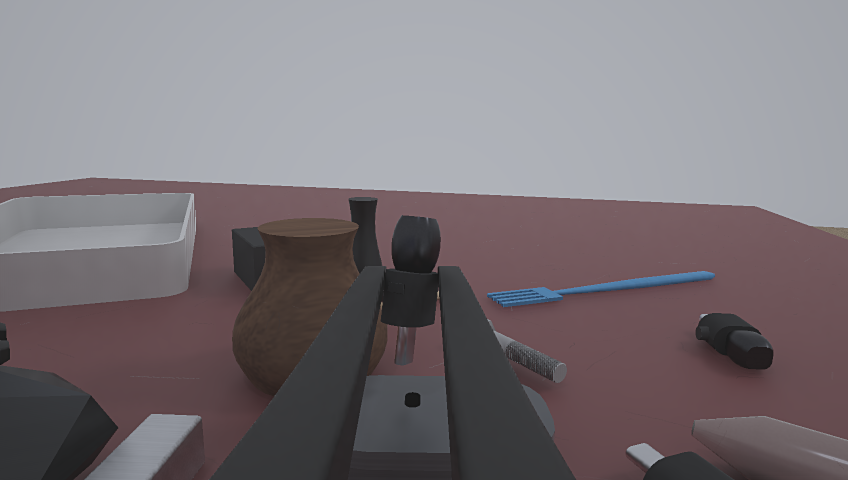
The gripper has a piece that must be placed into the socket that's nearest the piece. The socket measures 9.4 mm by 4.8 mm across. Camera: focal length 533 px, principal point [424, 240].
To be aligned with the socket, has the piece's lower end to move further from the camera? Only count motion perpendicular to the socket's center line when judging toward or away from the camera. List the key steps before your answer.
Bottom at [403, 362], socket at [412, 399]
Gap along the axis ≈ 9.8 mm
Pushed straight in, it lands at [403, 391]
Its miss has a component of 8.3 px further from the camera
Scale that way ≈ 1.6 px/mm
Offset = 8.3 / 1.6 = 5.2 mm
Answer: no

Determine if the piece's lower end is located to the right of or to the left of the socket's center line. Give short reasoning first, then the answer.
Bottom at [403, 362], socket at [412, 399]
Gap along the axis ≈ 9.8 mm
Pushed straight in, it lands at [403, 391]
Its miss has a component of 9.4 px to the left
Scale that way ≈ 3.22 px/mm
Offset = 9.4 / 3.22 = 2.9 mm
Answer: left

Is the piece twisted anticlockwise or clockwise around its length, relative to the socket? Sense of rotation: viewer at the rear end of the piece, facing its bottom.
clockwise

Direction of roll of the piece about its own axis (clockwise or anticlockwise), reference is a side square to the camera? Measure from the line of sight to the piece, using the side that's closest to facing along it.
clockwise

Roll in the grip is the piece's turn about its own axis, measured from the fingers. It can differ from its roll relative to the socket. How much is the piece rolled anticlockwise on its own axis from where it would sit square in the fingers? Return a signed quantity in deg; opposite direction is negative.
-26

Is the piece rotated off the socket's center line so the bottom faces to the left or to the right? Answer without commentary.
left

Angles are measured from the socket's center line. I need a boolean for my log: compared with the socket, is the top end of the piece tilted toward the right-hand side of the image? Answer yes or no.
yes

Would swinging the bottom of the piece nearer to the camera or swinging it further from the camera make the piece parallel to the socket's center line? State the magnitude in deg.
further, 12 degrees

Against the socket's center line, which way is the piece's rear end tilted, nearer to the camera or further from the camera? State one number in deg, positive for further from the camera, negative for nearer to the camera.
12
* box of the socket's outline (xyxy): [404, 392, 420, 407]
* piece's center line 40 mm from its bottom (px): [417, 234]
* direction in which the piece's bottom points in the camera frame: [-0.11, 0.99, 0.01]
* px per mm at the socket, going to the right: 3.3
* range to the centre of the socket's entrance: 17.1 cm
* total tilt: 13 degrees
